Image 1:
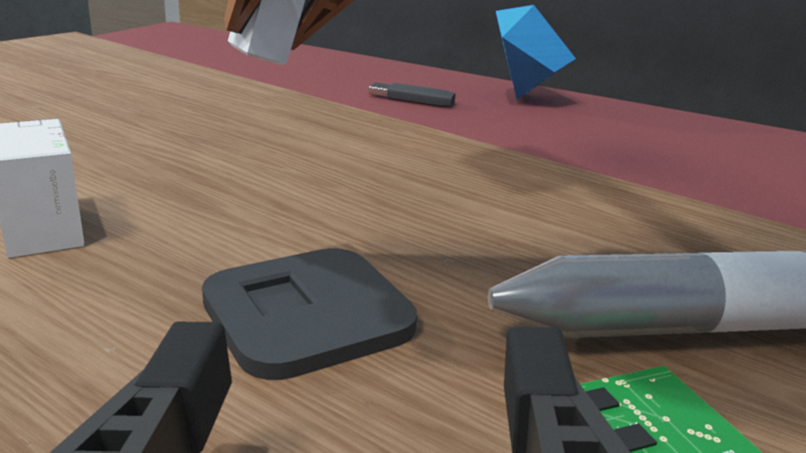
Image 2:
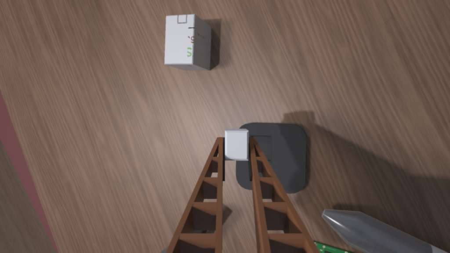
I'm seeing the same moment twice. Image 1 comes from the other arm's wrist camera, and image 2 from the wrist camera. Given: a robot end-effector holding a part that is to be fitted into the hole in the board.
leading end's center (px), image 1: (256, 55)
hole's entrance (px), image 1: (277, 291)
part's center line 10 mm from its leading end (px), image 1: (266, 18)
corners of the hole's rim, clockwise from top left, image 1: (242, 283), (289, 272), (314, 301), (264, 313)
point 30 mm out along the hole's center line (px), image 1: (276, 199)
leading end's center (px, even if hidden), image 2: (235, 141)
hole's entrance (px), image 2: (260, 148)
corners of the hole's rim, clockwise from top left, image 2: (251, 136), (270, 137), (270, 161), (250, 159)
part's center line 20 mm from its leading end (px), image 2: (236, 145)
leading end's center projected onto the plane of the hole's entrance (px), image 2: (260, 133)
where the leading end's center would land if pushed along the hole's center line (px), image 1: (261, 274)

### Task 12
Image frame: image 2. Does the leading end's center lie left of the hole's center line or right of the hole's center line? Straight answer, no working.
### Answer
left

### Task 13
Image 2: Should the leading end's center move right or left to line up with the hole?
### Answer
right

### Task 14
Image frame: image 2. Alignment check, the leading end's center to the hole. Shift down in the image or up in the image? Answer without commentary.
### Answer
down

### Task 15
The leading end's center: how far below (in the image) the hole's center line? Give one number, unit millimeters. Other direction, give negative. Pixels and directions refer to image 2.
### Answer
-11

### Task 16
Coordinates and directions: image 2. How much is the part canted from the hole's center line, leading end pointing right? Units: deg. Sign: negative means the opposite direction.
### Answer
-18

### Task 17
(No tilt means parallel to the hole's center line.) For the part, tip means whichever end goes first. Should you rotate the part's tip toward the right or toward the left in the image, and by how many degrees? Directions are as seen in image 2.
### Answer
Toward the right, 18°

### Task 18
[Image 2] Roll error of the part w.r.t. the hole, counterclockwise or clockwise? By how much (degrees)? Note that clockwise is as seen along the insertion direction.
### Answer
counterclockwise, 1 degree
